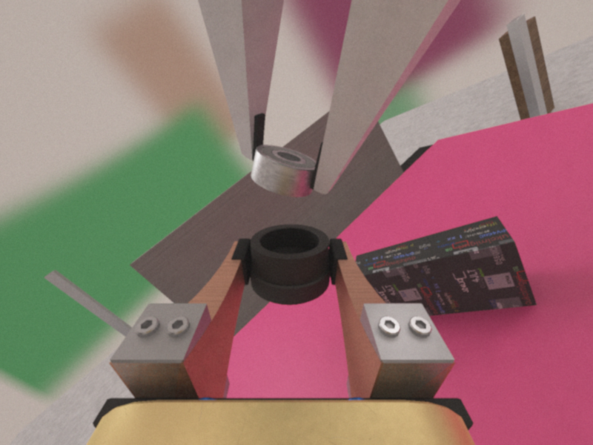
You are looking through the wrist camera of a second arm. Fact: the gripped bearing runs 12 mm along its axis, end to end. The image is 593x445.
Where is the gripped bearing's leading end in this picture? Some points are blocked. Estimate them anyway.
[282, 181]

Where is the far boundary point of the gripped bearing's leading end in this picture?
[283, 171]

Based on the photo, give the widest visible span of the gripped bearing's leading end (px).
63 px

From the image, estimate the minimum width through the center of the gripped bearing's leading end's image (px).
22 px

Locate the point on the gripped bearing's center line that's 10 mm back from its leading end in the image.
[287, 161]

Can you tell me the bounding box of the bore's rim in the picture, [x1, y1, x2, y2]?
[260, 227, 319, 253]

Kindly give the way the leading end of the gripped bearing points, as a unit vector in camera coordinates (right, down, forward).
[-0.28, 0.82, 0.49]

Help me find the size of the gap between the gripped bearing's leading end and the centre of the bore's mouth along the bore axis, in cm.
2.83 cm

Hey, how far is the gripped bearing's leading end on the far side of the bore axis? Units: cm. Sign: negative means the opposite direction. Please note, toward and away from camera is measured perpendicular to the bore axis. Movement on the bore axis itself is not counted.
0.33

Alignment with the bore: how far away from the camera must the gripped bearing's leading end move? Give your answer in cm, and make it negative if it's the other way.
-0.33

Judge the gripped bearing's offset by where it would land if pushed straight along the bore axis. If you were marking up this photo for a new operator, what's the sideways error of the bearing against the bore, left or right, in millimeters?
Left, 3.4 mm

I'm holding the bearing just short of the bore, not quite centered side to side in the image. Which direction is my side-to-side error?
Leftward.

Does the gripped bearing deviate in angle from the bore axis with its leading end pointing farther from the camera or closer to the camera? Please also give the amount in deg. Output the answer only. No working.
farther, 10°

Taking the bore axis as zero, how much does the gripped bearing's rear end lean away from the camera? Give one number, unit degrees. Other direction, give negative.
-10

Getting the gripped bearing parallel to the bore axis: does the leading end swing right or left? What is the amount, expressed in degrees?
right, 16°

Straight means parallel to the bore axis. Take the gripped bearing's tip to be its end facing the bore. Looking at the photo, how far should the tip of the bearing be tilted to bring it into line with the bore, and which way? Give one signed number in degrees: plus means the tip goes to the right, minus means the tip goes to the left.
16°

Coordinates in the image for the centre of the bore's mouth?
[289, 238]

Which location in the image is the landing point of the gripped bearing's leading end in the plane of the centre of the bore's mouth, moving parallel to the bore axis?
[283, 236]
